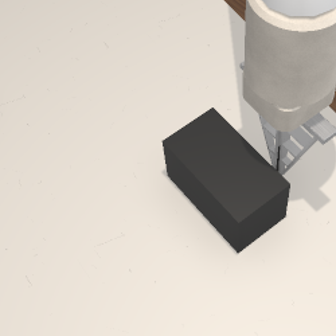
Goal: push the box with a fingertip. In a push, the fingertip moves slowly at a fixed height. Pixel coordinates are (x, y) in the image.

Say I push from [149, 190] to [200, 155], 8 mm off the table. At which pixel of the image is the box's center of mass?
[225, 179]

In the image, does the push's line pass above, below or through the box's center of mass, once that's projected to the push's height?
Above it

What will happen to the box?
It slides, and turns clockwise by about 30° (seen from above).
